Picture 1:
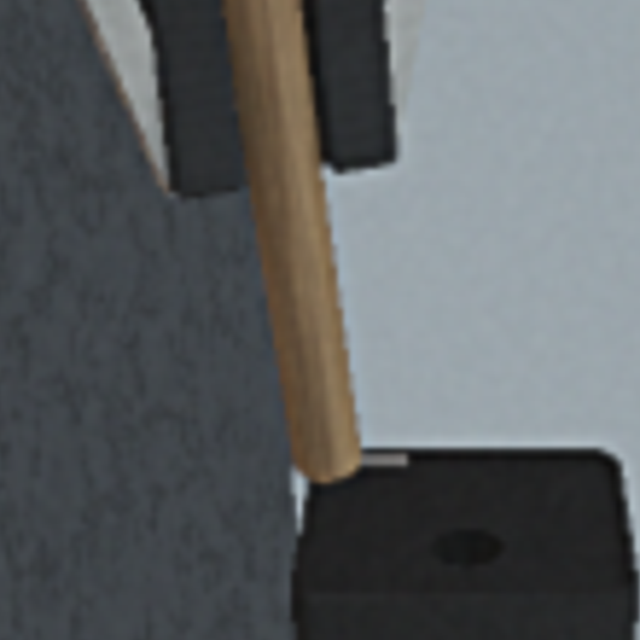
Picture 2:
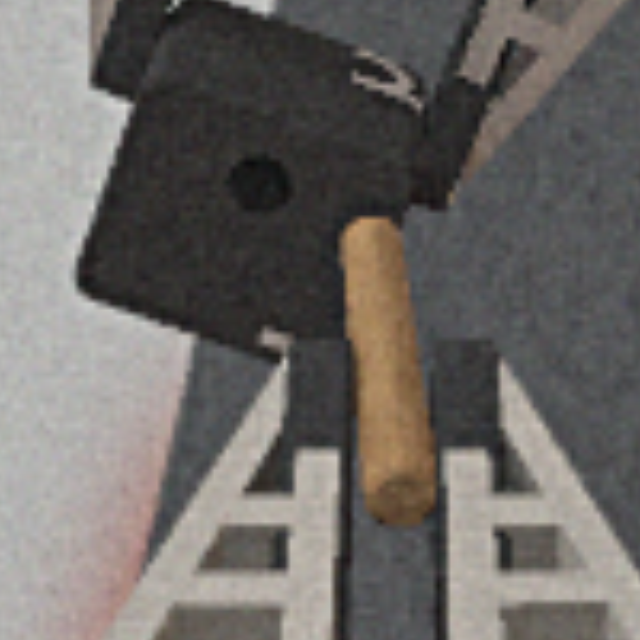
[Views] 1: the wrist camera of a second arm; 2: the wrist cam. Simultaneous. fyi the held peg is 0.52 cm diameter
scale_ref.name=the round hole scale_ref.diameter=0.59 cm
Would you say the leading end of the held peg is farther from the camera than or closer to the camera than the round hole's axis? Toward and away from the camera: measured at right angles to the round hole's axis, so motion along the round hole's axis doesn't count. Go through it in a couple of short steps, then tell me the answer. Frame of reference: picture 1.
Picture 1: tip at (329, 467), round hole at (466, 546)
Picture 2: tip at (371, 240), round hole at (260, 185)
Let g be the gap along the axis, d the offset away from picture 1's camera, and s the offset to the right in picture 1
s ≈ -10.5 mm
In picture 1 it looks 6.0 mm out along the axis: 0.86 g + 0.51 d + 0.02 s = 6.0
In picture 2 it looks 2.3 mm out along the axis: 0.43 g + 0.9 d - 0.06 s = 2.3
Solving: g = 8.5 mm, d = -2.2 mm
Final answer: Closer

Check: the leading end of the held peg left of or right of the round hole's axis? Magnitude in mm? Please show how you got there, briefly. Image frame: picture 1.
Tip at (329, 467), round hole at (466, 546)
Gap along the axis ≈ 8.5 mm
Pushed straight in, it lands at (332, 564)
Its miss has a component of 134.0 px left
Scale that way ≈ 12.79 px/mm
Offset = 134.0 / 12.79 = 10.5 mm
Final answer: 10.5 mm left

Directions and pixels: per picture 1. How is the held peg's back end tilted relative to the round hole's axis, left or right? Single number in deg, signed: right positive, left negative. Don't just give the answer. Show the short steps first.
Tip at (329, 467)
30 mm back along its center line: (272, 89)
If it were straight, that would be at (313, 77)
The difference has a component of 40.2 px left
At about 14.89 px/mm, that's 40.2 / 14.89 = 2.7 mm
Its back end leans asin(2.7 / 30) = 5° that way, so its tip points right
Final answer: -5
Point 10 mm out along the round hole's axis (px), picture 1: (466, 434)
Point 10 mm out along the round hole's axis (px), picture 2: (247, 233)
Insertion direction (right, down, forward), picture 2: [0.02, -0.39, 0.92]
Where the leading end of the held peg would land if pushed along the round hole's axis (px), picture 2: (376, 199)

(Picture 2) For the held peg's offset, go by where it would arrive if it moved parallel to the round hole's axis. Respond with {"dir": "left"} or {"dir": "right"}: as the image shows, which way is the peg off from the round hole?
{"dir": "right"}
